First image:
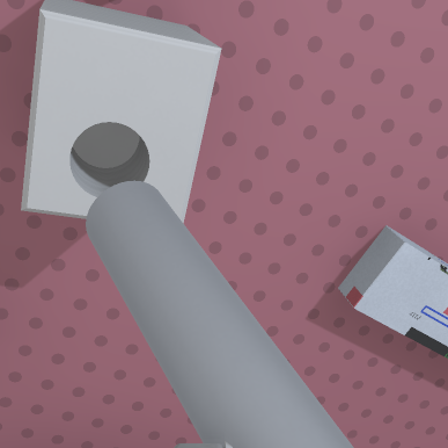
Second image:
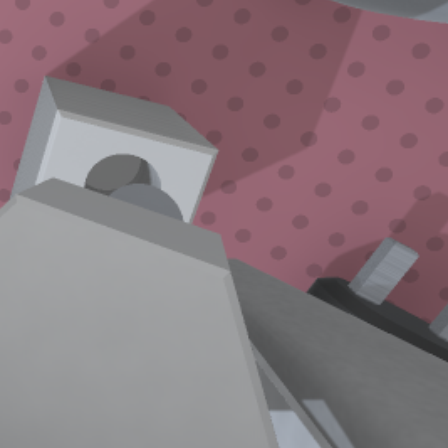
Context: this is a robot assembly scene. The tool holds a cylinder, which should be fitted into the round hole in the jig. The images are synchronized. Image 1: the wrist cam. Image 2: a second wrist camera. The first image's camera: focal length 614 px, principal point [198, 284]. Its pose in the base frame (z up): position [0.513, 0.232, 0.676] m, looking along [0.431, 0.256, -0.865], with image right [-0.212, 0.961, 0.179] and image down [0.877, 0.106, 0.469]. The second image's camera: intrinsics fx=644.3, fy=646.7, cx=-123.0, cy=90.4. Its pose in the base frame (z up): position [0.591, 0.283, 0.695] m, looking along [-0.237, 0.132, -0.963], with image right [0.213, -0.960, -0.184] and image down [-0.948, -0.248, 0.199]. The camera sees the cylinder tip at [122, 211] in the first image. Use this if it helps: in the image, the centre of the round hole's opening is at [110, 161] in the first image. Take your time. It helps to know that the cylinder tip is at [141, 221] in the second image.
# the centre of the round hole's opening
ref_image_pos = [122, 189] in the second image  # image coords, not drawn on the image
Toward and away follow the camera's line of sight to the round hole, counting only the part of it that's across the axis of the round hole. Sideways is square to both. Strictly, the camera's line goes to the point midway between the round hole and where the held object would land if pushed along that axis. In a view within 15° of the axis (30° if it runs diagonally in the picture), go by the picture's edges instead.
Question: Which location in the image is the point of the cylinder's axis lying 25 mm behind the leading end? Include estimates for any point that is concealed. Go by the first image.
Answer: [181, 302]

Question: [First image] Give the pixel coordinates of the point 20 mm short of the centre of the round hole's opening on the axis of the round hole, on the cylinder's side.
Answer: [116, 195]

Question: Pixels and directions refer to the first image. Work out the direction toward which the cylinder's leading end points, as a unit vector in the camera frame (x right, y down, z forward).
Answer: [-0.43, -0.61, 0.67]

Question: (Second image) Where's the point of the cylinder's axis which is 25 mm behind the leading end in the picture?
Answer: [130, 246]

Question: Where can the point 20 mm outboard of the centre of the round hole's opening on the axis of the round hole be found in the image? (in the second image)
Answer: [141, 225]

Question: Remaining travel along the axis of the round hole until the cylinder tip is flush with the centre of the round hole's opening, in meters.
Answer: 0.0227 m

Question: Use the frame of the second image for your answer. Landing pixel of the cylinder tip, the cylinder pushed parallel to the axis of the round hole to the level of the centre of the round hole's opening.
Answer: [119, 180]

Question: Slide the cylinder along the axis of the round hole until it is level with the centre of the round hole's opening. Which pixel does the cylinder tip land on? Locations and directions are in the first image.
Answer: [114, 170]

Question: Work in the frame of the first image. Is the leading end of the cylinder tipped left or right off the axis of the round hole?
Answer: left

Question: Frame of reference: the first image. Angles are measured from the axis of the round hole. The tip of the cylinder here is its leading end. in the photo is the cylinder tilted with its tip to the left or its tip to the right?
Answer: left

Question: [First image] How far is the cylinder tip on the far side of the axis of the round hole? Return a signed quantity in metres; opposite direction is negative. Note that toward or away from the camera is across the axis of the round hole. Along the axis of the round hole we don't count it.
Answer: 0.0020

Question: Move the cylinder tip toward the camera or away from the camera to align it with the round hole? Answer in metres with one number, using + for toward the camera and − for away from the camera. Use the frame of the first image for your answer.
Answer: 0.0020

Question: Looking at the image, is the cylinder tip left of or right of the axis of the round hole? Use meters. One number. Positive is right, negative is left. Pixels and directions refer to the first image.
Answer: 0.0005

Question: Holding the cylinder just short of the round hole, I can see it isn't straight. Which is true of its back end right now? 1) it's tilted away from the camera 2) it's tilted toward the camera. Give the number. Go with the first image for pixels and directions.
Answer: 1

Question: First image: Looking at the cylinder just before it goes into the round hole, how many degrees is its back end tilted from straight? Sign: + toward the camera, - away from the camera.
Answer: -15°
